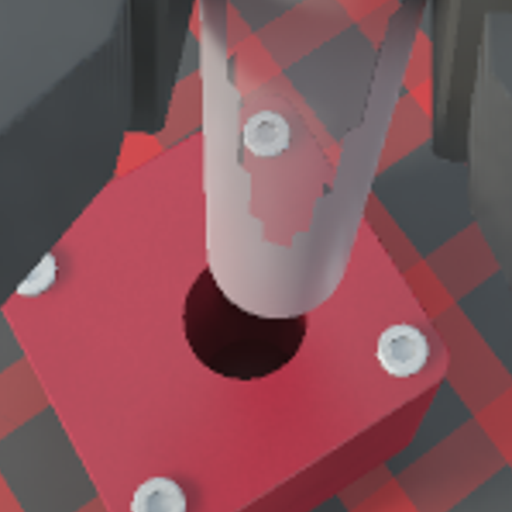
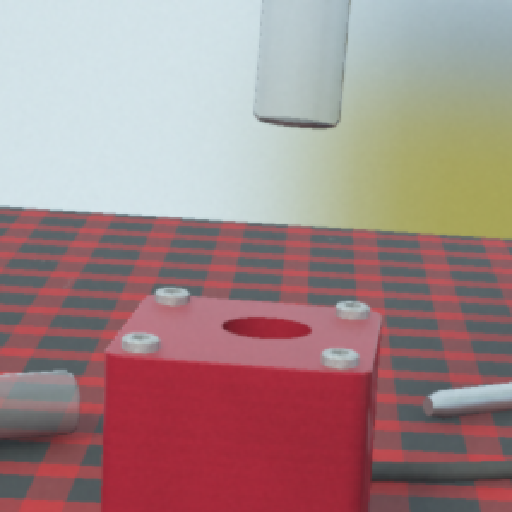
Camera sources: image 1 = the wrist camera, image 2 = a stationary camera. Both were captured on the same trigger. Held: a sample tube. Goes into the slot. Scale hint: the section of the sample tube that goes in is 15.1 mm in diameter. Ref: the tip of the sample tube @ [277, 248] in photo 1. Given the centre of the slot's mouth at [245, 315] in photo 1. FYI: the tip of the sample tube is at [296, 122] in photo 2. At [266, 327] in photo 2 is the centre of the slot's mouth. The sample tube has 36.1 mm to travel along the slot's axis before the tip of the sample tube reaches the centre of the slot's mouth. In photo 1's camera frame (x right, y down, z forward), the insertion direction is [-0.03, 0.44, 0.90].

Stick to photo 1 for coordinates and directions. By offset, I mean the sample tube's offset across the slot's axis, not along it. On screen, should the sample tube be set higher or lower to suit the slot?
higher

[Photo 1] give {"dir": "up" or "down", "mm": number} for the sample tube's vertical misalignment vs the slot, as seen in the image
{"dir": "down", "mm": 1.1}
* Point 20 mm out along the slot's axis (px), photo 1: [243, 276]
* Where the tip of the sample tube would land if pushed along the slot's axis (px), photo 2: [285, 325]
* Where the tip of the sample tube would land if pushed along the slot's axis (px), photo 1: [276, 324]
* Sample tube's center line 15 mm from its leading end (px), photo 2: [303, 35]

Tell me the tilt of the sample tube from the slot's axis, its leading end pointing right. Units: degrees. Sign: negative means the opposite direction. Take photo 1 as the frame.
-1.7
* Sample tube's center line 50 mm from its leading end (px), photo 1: [299, 85]
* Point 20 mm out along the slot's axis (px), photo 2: [272, 216]
